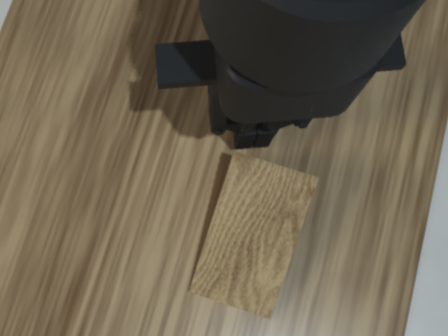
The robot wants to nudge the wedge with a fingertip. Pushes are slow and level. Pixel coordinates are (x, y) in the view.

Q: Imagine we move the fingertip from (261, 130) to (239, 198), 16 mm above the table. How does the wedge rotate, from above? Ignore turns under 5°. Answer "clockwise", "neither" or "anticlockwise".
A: anticlockwise
